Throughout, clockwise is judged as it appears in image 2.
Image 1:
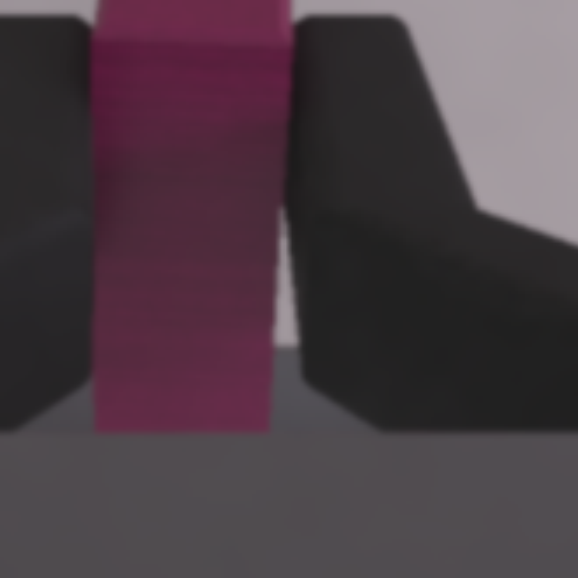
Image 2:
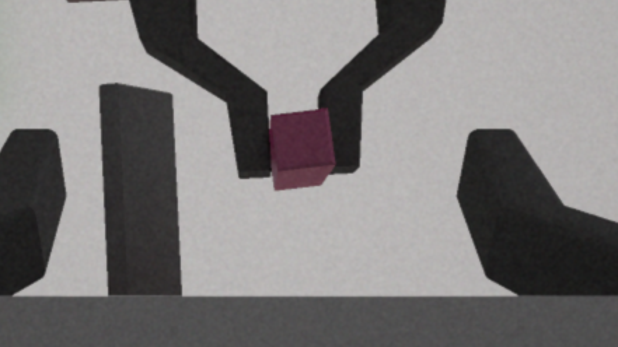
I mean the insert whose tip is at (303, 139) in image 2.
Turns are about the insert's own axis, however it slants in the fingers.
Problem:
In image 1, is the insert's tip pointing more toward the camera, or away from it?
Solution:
Away
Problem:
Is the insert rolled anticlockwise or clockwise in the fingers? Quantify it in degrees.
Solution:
4 degrees anticlockwise
